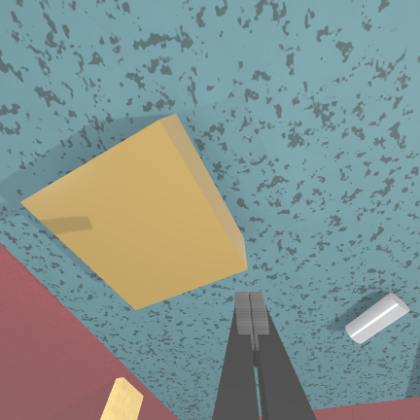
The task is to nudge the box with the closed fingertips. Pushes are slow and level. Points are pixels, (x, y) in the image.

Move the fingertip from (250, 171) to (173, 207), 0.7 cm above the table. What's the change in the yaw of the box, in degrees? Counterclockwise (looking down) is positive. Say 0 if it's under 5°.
0
